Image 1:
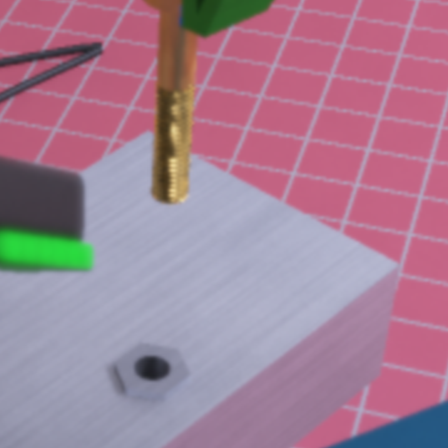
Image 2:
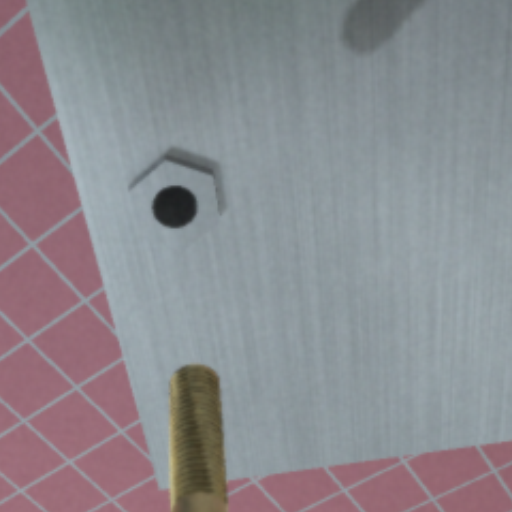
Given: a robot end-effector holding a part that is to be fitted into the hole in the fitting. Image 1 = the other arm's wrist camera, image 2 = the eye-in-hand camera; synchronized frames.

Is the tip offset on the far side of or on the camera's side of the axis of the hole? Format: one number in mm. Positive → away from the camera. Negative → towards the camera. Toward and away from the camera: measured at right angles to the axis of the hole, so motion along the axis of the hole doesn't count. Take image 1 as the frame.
3.7
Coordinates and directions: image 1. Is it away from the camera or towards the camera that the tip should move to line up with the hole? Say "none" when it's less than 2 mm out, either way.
Towards
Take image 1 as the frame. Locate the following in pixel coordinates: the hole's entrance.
[152, 368]
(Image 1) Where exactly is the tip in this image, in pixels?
[169, 194]
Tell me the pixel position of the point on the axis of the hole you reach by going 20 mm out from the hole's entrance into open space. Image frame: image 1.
[156, 277]
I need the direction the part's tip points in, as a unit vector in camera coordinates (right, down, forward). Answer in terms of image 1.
[0.03, 0.74, 0.67]
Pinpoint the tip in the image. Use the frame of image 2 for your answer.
[194, 383]
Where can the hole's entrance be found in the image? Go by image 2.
[174, 207]
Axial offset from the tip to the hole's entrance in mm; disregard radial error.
34.1 mm
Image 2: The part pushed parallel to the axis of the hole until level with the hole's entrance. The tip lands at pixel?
[188, 229]
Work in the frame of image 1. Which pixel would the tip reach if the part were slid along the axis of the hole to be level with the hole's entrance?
[160, 353]
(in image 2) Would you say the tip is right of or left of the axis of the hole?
Right
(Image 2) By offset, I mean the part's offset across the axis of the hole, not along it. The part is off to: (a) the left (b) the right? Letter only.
b
